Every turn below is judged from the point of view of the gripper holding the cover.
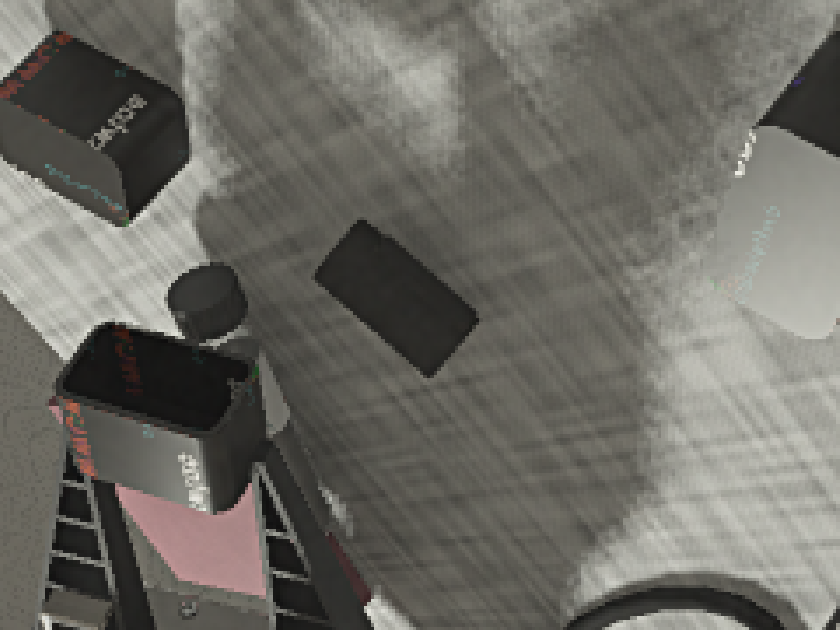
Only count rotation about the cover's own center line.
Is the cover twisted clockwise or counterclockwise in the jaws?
Counterclockwise
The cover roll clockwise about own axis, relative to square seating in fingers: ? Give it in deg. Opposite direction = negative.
-4
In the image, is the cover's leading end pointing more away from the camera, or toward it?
Toward
